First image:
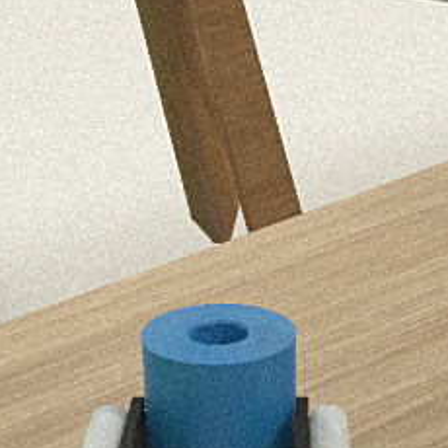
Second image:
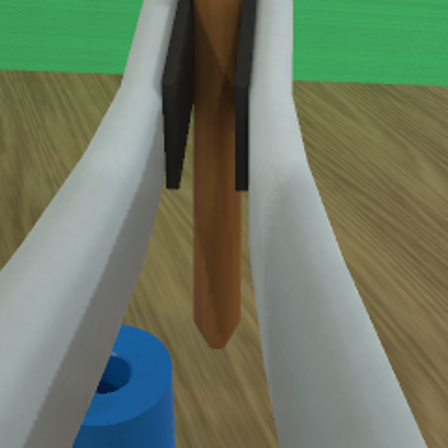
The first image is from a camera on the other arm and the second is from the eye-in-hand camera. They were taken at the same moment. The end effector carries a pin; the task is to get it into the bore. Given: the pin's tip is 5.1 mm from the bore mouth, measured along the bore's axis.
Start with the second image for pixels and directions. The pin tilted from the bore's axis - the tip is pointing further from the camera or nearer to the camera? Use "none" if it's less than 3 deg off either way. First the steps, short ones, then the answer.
Tip at [217, 344]
30 mm back along its center line: [218, 89]
If it were straight, that would be at [214, 115]
The difference has a component of 31.1 px further from the camera
At about 5.16 px/mm, that's 31.1 / 5.16 = 6.0 mm
Its back end leans asin(6.0 / 30) = 12° that way, so its tip points nearer to the camera
Answer: nearer
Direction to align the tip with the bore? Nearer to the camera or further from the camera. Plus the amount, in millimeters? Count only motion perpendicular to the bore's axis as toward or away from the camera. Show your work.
The second image: tip at [217, 344], bore at [105, 372]
The first image: tip at [222, 240], bore at [218, 332]
Let g be the gap along the axis, d the offset away from the second image's camera, and s the offset to the right in the second image
s ≈ 12.6 mm
In the second image it looks 1.3 mm out along the axis: 0.71 g + 0.71 d - 0.05 s = 1.3
In the first image it looks 0.7 mm across the axis (right is positive): -0.99 d - 0.14 s = 0.7
Solving: g = 5.2 mm, d = -2.5 mm
Answer: further, 2.5 mm
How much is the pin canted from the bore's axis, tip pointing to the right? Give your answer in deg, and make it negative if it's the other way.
-2
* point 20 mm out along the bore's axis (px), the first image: [212, 125]
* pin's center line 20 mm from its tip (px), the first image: [175, 49]
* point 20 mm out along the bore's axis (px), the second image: [95, 231]
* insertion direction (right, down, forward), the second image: [-0.02, 0.91, 0.42]
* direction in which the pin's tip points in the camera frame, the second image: [-0.02, 0.97, 0.23]
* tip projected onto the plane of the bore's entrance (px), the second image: [217, 378]
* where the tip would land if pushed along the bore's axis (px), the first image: [223, 285]
